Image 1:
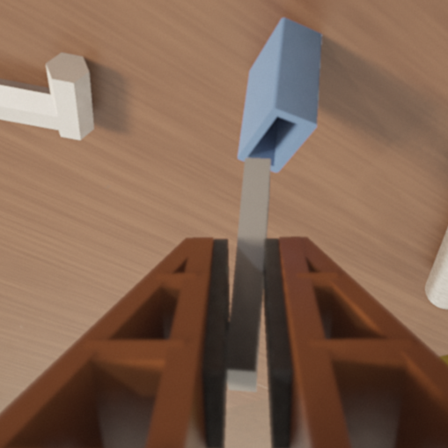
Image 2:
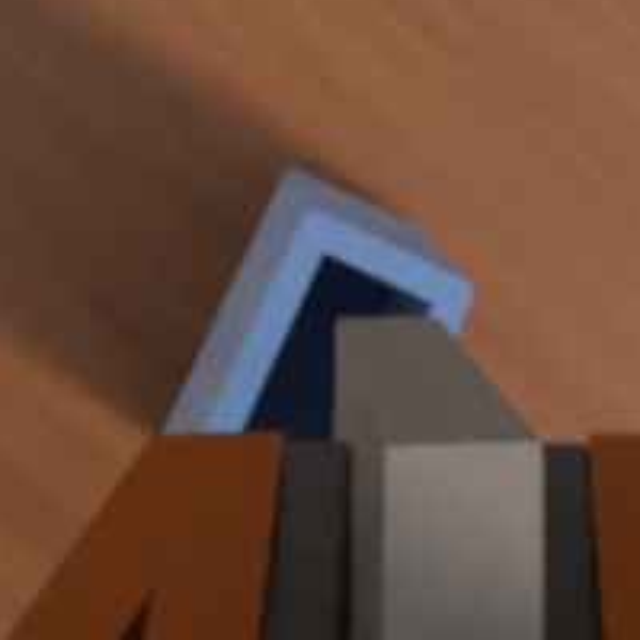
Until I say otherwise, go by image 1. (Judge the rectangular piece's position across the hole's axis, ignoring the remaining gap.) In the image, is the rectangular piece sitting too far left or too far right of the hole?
Left
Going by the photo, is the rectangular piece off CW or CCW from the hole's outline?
It's off 25° CCW.
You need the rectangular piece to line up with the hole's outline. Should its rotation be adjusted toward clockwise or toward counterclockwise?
It should be adjusted toward clockwise.
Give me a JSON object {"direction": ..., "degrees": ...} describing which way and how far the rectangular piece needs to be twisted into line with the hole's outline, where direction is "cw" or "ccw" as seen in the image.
{"direction": "cw", "degrees": 25}
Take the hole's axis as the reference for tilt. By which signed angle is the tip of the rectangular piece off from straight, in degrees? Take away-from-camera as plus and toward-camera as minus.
-3°
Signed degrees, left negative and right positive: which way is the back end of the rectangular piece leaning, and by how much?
+2°
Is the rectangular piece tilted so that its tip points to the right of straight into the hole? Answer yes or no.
no
